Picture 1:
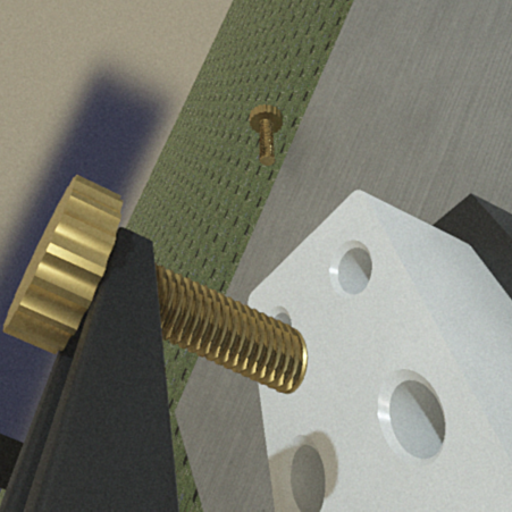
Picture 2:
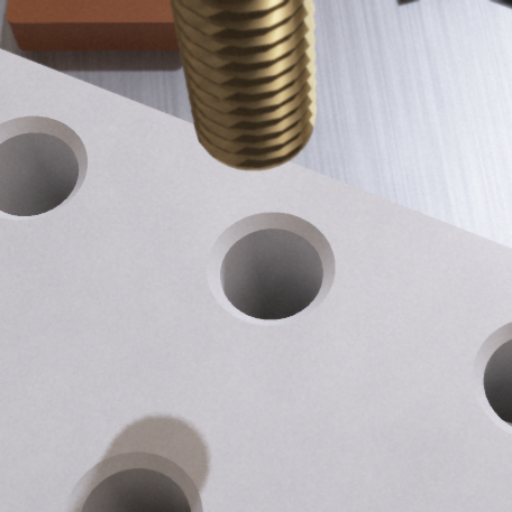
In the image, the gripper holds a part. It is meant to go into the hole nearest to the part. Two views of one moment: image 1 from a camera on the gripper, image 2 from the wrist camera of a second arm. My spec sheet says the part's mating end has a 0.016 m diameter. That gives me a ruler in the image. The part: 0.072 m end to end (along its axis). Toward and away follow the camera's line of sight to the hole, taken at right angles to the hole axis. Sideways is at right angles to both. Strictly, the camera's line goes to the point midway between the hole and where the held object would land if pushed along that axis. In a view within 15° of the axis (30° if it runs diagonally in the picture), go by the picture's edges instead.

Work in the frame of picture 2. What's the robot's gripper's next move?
It's lined up and straight, so slide it straight in.
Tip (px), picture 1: x=289, y=359
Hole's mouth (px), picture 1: x=409, y=414
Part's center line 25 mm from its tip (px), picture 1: x=206, y=322
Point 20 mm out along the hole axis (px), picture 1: x=346, y=386
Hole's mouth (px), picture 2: x=270, y=267
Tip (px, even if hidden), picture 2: x=255, y=123
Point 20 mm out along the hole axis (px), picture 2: x=263, y=200
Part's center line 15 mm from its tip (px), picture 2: x=246, y=42
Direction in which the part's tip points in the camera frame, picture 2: [0.03, 0.35, 0.94]
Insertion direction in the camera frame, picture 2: [0.03, 0.35, 0.94]
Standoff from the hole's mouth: 38.0 mm
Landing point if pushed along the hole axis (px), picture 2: x=271, y=267
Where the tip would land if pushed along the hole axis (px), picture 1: x=409, y=414
